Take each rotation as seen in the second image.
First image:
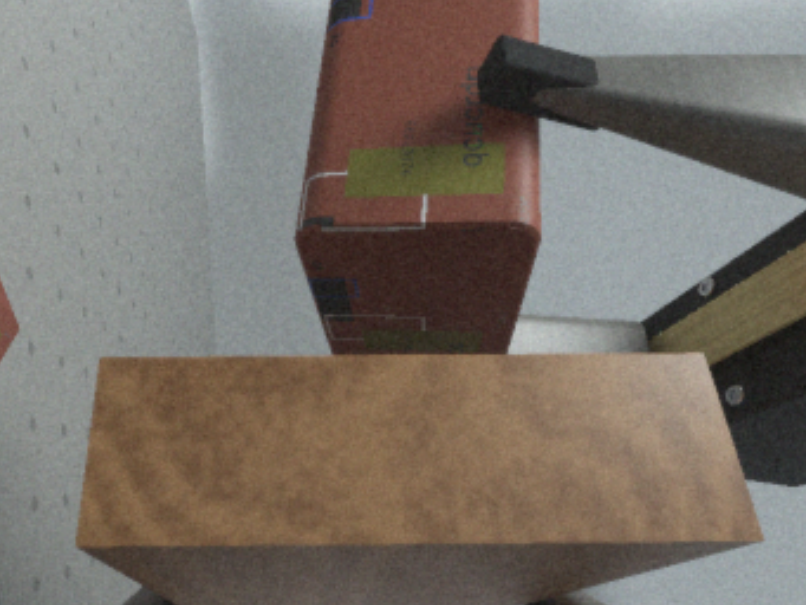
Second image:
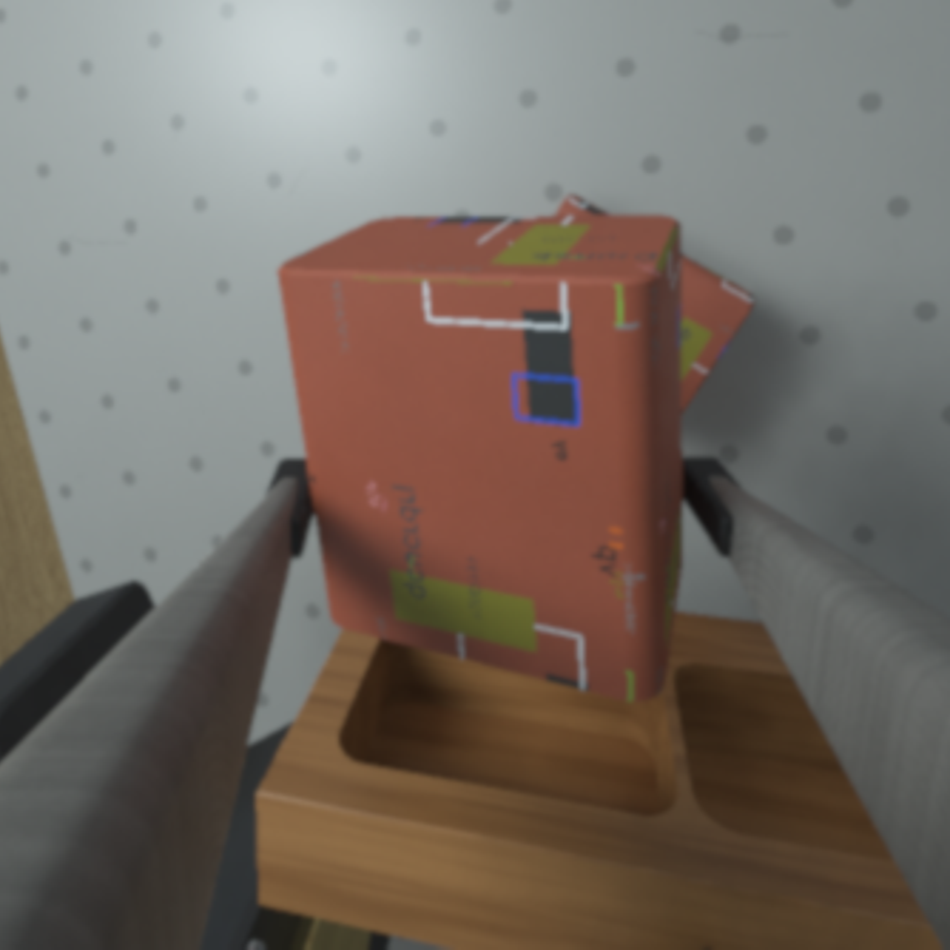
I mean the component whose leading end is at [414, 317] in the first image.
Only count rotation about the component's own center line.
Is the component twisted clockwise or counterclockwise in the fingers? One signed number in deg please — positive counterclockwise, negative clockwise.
-24
